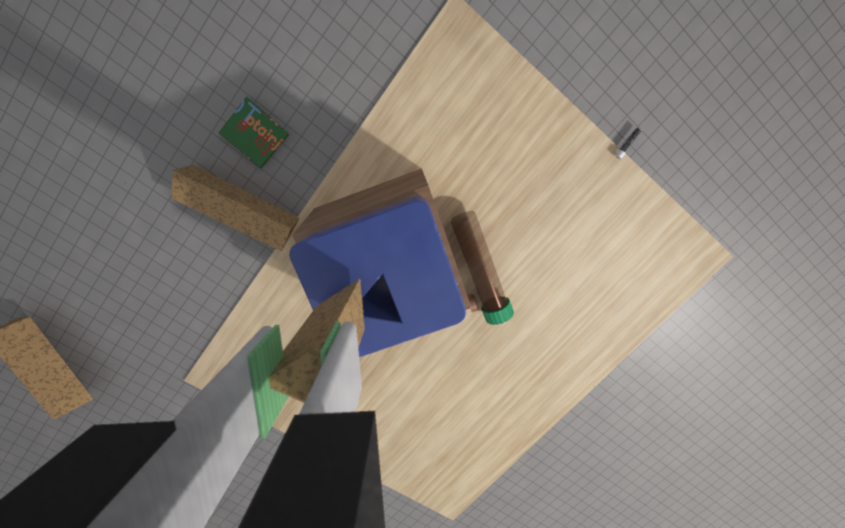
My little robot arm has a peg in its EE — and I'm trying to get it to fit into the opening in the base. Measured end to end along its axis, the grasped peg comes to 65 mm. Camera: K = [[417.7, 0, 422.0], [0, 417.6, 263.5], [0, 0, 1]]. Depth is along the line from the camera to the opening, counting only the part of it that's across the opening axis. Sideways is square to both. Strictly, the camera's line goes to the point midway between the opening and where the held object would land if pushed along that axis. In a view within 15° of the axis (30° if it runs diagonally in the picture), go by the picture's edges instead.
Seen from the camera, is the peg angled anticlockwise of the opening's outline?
No
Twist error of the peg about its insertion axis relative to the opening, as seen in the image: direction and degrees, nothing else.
clockwise 17°
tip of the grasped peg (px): [346, 304]
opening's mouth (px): [377, 303]
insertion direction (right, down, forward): [-0.01, -0.23, 0.97]
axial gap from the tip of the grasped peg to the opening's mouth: 3.7 mm
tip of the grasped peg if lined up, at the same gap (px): [376, 306]
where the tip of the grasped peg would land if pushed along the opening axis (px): [348, 301]
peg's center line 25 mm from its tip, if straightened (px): [335, 326]
